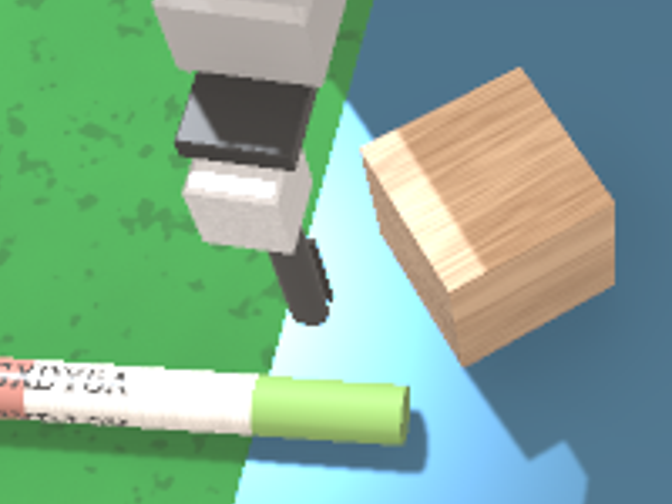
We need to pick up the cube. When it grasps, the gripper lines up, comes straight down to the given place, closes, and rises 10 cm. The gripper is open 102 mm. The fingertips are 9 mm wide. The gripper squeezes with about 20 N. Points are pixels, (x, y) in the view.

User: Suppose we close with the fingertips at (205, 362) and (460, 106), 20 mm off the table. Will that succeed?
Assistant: No.
